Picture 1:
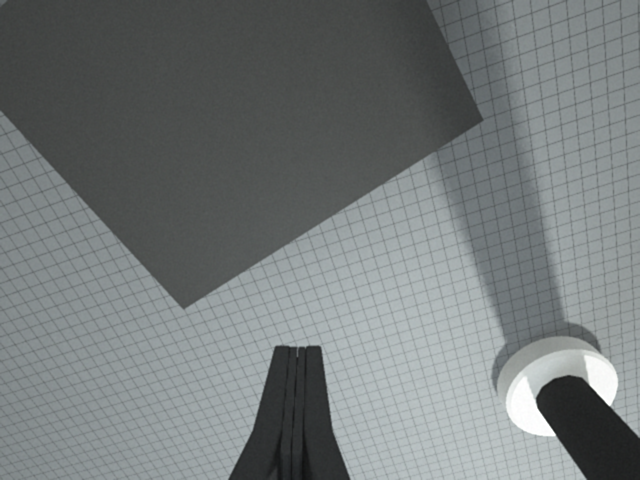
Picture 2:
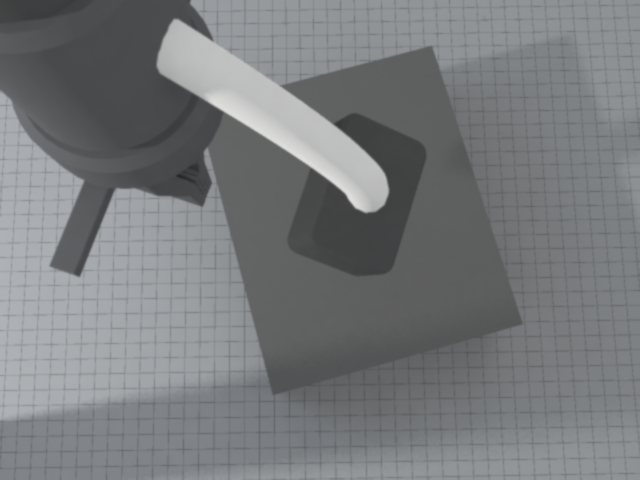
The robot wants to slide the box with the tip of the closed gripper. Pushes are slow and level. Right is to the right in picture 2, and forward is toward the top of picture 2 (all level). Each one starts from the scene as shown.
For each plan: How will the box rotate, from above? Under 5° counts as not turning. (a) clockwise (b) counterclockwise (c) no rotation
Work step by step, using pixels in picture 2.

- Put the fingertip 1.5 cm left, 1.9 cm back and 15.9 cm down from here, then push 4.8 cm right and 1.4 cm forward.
Center of mass: (353, 225)
Path: (206, 272) to (277, 253)
The line of the push goes through the center of mass.
That leaves almost no lever to turn it.
Answer: c

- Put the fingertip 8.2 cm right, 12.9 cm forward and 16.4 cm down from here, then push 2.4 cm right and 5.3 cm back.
Center of mass: (353, 225)
Path: (345, 73) to (379, 143)
Looking along the push, its line passes 4.6 cm left of the center of mass.
Pushing on the left turns it clockwise.
Answer: a

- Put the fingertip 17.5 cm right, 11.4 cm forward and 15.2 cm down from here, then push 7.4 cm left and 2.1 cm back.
Center of mass: (353, 225)
Path: (476, 86) to (373, 113)
Looking along the push, its line passes 7.7 cm right of the center of mass.
Pushing on the right turns it counterclockwise.
Answer: b

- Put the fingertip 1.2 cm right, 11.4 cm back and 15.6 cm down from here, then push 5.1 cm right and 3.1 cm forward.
Center of mass: (353, 225)
Path: (243, 414) to (320, 366)
Looking along the push, its line passes 6.7 cm right of the center of mass.
Pushing on the right turns it counterclockwise.
Answer: b

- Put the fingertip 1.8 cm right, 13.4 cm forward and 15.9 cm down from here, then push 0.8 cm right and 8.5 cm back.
Center of mass: (353, 225)
Path: (257, 63) to (267, 177)
Looking along the push, its line passes 5.4 cm right of the center of mass.
Pushing on the right turns it counterclockwise.
Answer: b
